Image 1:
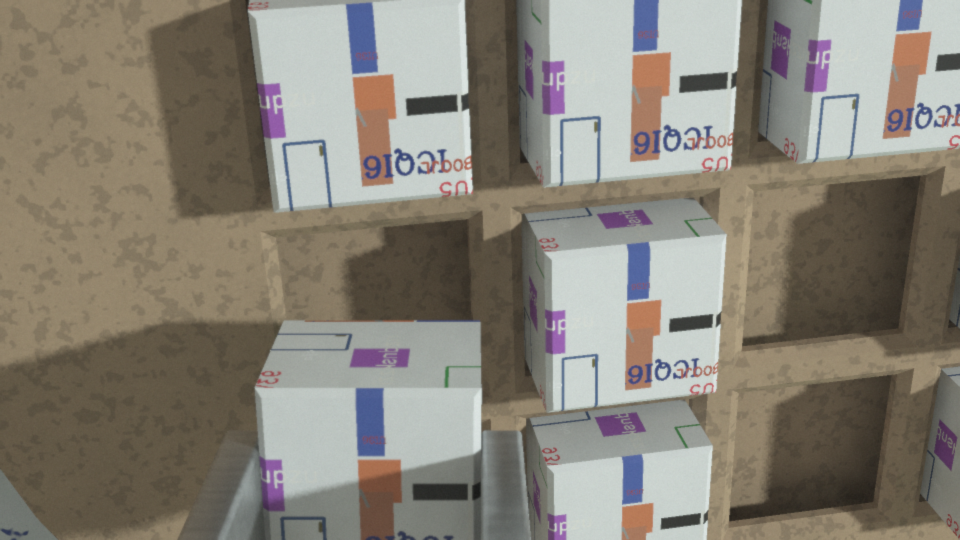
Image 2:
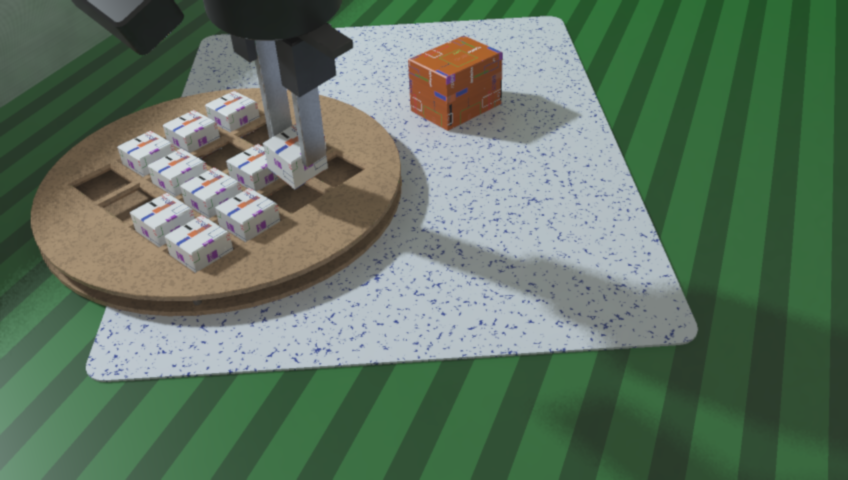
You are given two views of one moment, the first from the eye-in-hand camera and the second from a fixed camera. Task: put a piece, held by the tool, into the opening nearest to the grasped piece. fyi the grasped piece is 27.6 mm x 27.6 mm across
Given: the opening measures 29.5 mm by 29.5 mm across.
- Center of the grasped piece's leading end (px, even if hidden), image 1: (385, 406)
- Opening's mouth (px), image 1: (381, 318)
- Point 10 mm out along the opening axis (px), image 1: (386, 349)
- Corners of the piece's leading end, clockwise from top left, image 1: (291, 324), (473, 324), (473, 484), (301, 484)
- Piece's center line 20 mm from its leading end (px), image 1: (373, 475)
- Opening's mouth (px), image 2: (293, 193)
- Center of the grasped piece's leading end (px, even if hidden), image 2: (298, 169)
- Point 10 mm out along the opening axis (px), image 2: (291, 180)
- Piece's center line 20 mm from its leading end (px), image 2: (294, 146)
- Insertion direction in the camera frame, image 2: [0.04, 0.78, 0.62]
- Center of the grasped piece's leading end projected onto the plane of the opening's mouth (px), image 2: (301, 190)
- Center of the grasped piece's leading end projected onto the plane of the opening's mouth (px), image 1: (376, 350)
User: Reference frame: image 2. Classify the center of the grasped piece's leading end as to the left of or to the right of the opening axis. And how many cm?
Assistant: Right, 0.5 cm
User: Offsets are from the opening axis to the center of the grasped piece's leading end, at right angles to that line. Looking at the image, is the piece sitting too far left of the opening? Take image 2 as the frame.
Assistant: No
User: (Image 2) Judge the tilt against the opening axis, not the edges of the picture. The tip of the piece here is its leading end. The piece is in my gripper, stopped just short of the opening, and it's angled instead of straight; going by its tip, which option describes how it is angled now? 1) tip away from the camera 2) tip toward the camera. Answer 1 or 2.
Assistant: 1
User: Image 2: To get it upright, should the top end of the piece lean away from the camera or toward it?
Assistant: away
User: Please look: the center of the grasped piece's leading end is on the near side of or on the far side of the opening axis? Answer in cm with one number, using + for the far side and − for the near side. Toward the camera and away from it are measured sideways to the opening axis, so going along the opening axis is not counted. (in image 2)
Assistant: 0.2
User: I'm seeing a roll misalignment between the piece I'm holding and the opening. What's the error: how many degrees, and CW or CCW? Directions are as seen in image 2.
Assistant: 3° CW
